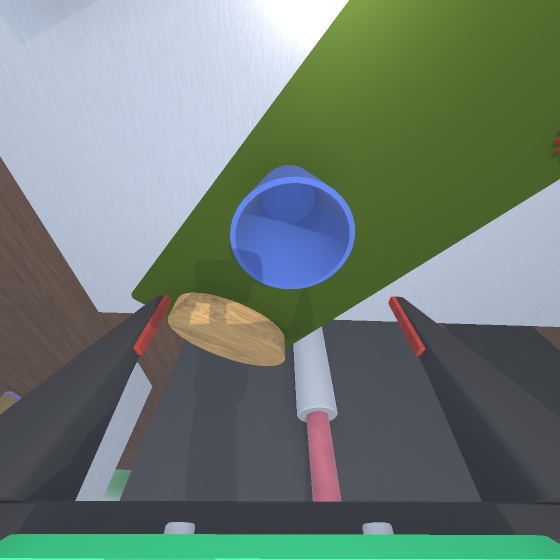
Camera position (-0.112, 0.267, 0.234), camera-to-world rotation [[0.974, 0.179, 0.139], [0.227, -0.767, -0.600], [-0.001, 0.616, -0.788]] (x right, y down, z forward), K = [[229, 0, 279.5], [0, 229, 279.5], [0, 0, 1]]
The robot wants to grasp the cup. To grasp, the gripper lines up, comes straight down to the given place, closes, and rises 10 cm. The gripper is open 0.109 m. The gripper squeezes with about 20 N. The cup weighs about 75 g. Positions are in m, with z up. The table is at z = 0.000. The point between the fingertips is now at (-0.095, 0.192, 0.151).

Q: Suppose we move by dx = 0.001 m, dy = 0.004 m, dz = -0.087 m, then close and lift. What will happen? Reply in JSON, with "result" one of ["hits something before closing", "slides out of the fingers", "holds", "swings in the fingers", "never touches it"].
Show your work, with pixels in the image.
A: Open fingertips: (213, 220) and (351, 220)
Their height above the table: 0.063 m
Way in: clear.
The fingers overlap it by 0.031 m from their tips.
Width at the pads: 0.083 m
Once gripped, the pads press on it head-on.
Weight: about 75 g
Center of mass: (289, 214), 0.002 m horizontally from the middle of where it's gripped
The pads can hold that.
Answer: {"result": "holds"}

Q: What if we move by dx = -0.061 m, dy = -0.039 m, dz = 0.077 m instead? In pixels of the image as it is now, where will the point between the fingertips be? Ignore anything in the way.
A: (51, 536)

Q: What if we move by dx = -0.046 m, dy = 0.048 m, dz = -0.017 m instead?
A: (195, 165)

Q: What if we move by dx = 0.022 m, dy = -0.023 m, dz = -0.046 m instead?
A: (302, 284)

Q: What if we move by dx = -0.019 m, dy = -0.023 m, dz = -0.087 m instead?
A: (252, 244)

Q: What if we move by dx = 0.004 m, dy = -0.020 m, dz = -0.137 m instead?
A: (279, 222)

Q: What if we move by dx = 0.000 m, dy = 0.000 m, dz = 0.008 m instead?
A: (279, 310)

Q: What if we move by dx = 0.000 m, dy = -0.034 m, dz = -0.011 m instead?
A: (267, 326)
